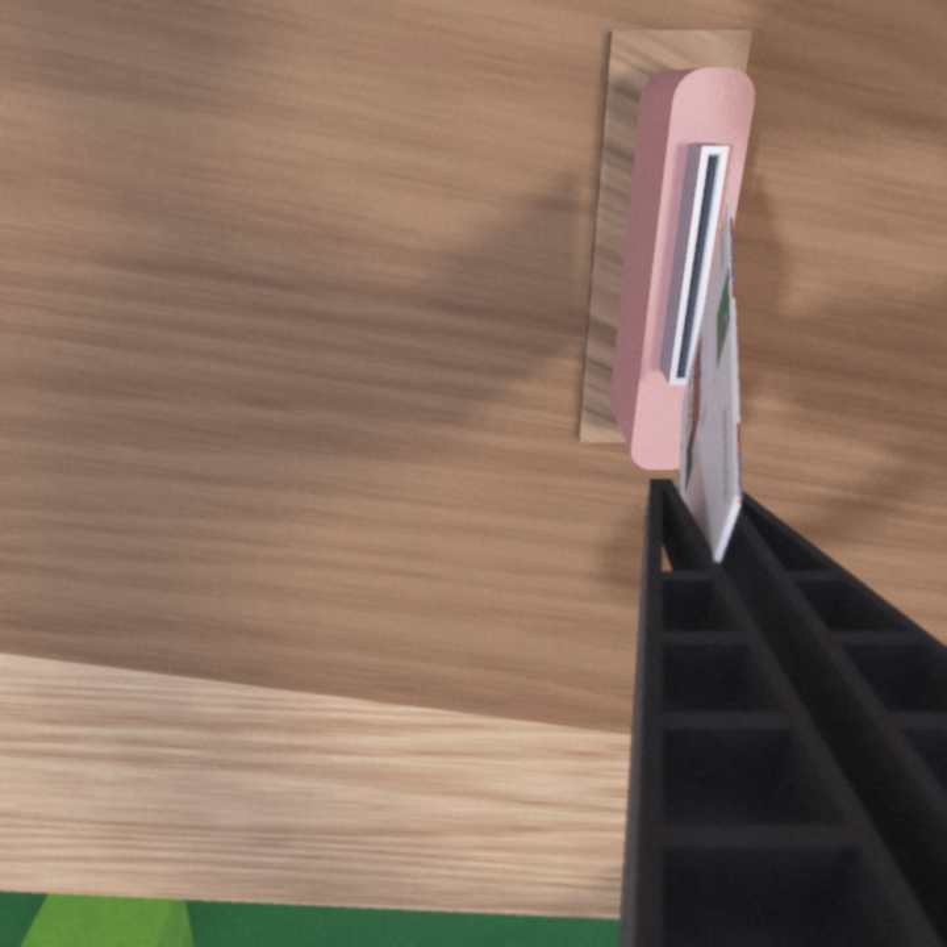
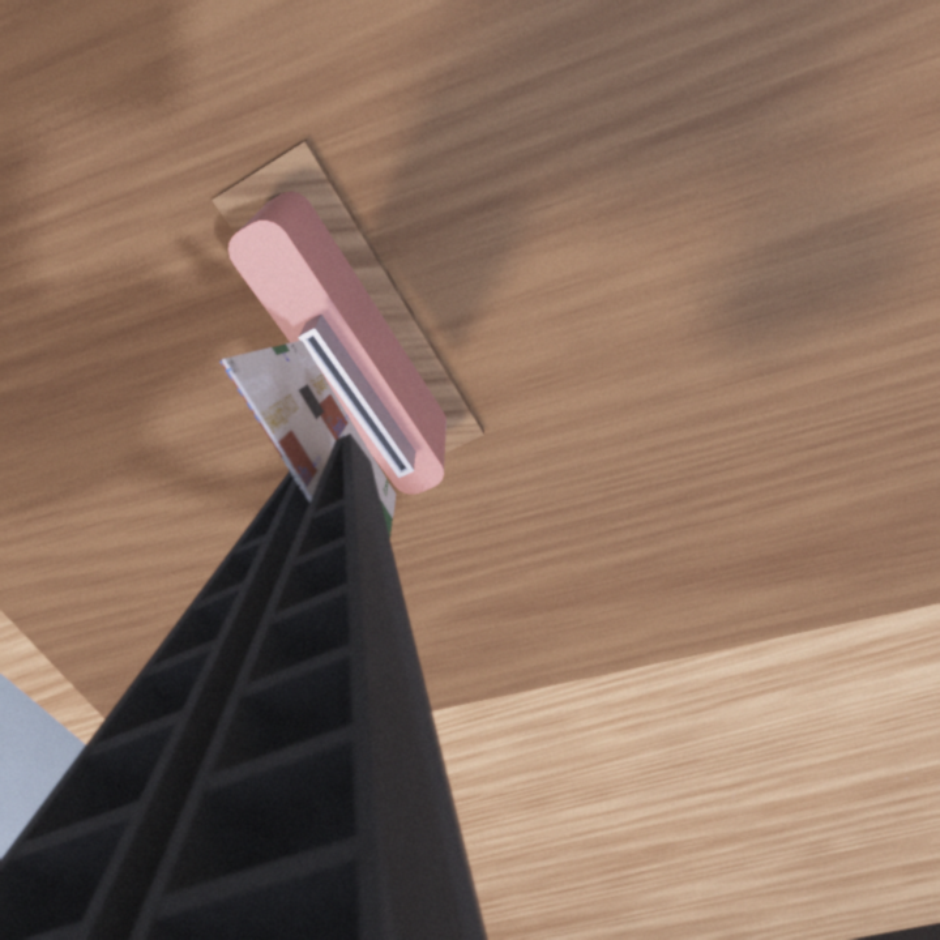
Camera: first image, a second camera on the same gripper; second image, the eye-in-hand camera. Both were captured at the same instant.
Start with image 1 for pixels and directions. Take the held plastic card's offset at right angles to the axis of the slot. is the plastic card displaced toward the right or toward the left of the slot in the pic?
toward the left
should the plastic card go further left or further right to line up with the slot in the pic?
further right
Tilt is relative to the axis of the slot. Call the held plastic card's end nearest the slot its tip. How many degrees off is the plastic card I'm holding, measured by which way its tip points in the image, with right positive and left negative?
13.3°
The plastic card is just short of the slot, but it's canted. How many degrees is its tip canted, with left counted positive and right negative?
-13.3°
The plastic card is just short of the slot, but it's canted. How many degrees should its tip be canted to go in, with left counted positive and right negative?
+13.3°
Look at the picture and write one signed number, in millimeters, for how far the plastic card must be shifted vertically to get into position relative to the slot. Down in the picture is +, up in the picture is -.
-4.9 mm
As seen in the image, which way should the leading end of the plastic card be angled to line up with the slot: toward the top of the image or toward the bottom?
bottom
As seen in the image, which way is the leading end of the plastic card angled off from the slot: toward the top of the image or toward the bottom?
top
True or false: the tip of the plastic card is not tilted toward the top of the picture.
False
